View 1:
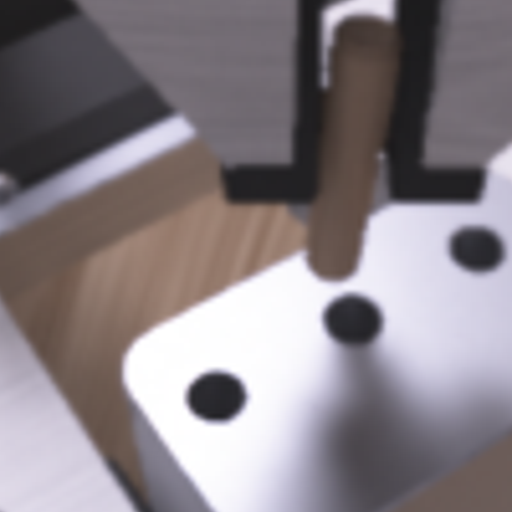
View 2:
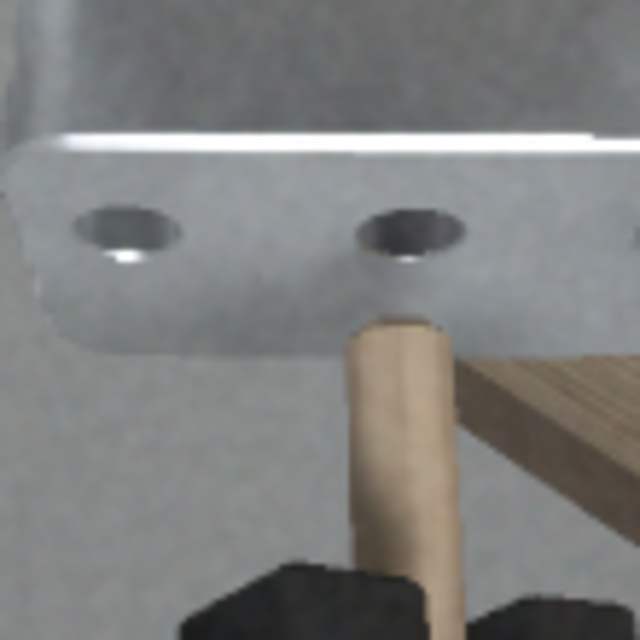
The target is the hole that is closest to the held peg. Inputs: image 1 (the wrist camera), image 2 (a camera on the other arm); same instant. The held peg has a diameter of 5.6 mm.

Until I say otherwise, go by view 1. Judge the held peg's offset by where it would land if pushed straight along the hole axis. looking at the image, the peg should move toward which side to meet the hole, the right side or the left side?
the right side
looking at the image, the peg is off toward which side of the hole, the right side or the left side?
the left side
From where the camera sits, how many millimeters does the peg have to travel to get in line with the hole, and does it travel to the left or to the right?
3 mm, to the right
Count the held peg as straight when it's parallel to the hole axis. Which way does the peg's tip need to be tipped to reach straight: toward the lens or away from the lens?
Toward the lens, by 2°.
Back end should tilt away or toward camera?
away
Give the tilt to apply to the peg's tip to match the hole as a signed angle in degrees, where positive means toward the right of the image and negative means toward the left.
+3°
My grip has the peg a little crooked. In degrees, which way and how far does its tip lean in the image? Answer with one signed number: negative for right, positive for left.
3°
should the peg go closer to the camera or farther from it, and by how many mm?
closer to the camera, 1 mm
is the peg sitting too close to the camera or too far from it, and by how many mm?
too far from the camera, 1 mm
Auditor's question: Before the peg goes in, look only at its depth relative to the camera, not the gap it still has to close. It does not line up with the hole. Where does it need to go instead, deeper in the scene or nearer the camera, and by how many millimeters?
Nearer the camera, 1 mm
